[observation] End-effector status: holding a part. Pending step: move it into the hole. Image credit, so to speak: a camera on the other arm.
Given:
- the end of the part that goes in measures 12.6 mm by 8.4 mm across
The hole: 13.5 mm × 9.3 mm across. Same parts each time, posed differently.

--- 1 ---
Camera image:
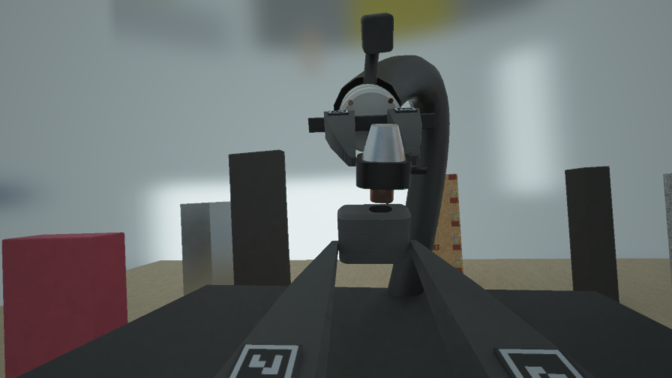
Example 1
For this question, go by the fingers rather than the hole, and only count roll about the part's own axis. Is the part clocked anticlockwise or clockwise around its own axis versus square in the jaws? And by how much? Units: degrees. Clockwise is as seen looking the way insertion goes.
clockwise, 4 degrees
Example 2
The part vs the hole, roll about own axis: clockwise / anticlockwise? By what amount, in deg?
clockwise, 4 degrees

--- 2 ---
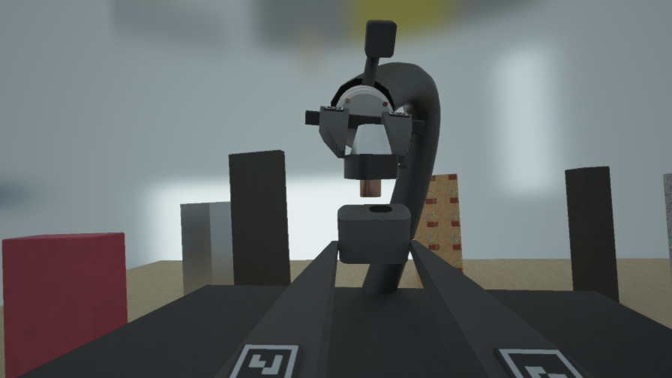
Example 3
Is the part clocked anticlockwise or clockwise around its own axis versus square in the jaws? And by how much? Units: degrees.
anticlockwise, 21 degrees
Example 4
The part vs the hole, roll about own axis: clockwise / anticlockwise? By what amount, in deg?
anticlockwise, 23 degrees

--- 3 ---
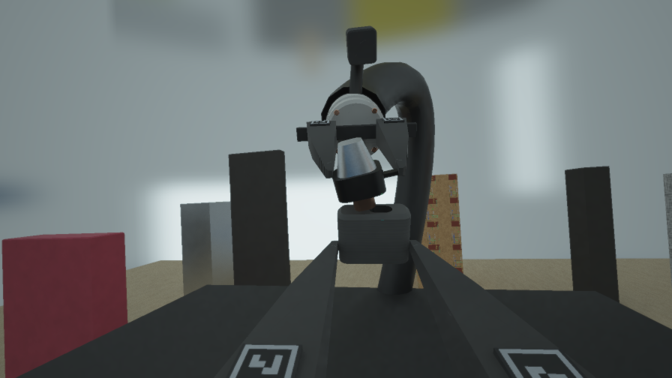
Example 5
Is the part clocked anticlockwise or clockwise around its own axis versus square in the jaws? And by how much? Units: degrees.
0 degrees
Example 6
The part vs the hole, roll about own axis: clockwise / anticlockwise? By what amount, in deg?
anticlockwise, 2 degrees

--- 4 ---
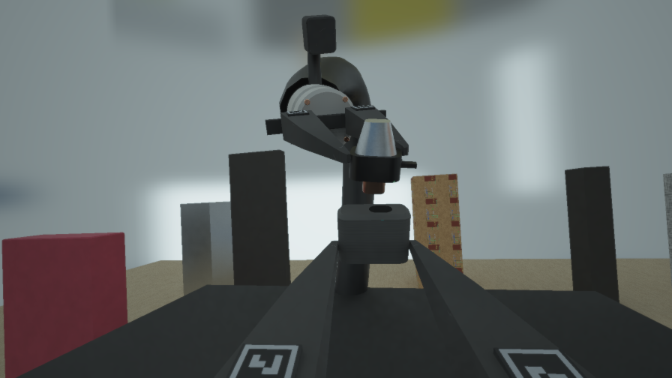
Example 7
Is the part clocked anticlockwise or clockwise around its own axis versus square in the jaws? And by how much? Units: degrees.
clockwise, 24 degrees
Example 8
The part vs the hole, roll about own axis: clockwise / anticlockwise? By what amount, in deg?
clockwise, 6 degrees

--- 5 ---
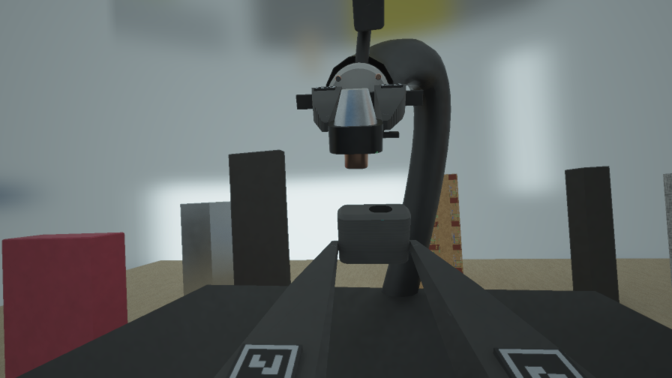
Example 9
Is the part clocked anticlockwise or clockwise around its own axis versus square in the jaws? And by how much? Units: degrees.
0 degrees
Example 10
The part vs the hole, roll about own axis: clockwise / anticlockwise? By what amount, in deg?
clockwise, 2 degrees

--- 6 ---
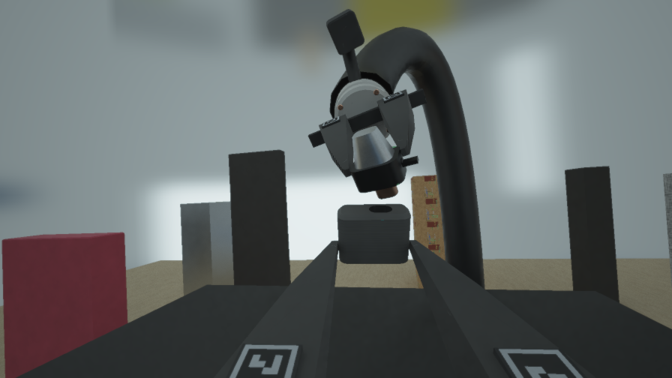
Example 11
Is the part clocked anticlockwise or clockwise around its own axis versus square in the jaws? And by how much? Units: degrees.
clockwise, 16 degrees
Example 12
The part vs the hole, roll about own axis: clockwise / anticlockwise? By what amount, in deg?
clockwise, 16 degrees

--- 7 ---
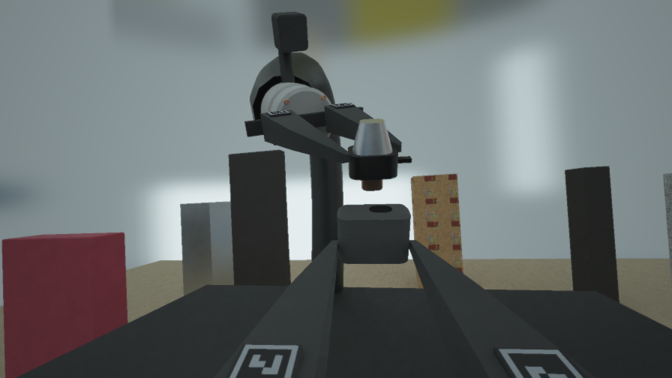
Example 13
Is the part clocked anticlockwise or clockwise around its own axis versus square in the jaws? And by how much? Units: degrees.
clockwise, 25 degrees
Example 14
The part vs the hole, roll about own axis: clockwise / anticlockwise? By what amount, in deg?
anticlockwise, 2 degrees

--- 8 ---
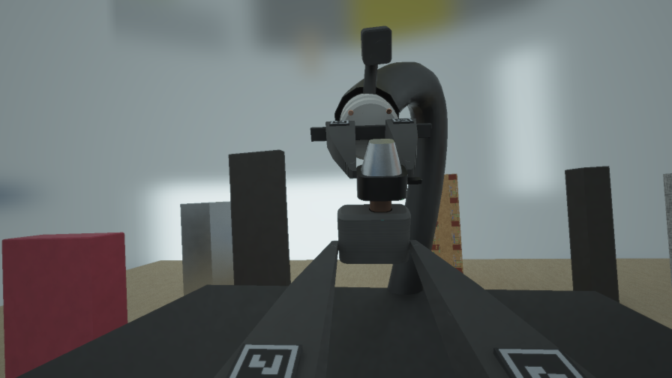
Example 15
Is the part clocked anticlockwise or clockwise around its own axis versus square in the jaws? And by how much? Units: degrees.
0 degrees
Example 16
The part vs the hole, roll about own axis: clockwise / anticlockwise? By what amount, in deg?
0 degrees
